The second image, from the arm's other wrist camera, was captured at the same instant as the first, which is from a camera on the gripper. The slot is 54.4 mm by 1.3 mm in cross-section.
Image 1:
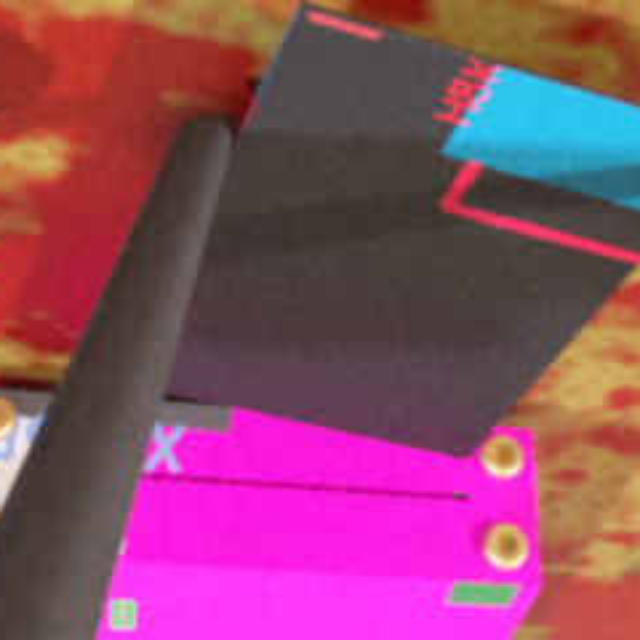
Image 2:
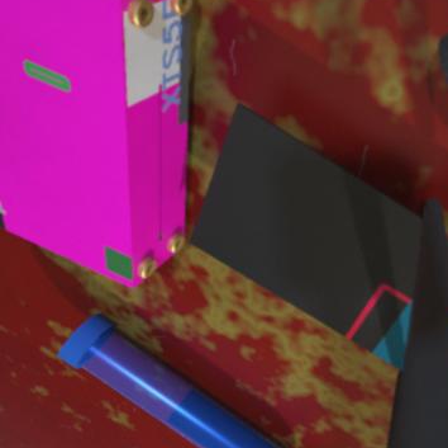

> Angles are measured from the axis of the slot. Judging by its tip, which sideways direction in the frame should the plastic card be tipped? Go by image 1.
Right
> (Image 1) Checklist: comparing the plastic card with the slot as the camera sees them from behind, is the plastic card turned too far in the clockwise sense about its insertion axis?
Yes
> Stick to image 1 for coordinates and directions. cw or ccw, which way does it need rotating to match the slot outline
ccw
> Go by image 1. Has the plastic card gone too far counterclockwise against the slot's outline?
No
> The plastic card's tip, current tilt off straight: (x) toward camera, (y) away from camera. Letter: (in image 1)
x
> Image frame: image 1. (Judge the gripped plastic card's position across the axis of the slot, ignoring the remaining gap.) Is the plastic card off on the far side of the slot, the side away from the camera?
Yes
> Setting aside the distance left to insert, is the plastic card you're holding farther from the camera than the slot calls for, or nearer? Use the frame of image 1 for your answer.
Farther
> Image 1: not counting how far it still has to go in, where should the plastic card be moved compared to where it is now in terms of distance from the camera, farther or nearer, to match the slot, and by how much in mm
nearer, 3.4 mm
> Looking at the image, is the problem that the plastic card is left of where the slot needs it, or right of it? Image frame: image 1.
It's left of it.
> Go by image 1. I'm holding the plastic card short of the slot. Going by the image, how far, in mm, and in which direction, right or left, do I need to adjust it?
2.1 mm, right
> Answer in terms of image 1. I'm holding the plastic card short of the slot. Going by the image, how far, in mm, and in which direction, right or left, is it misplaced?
2.1 mm, left
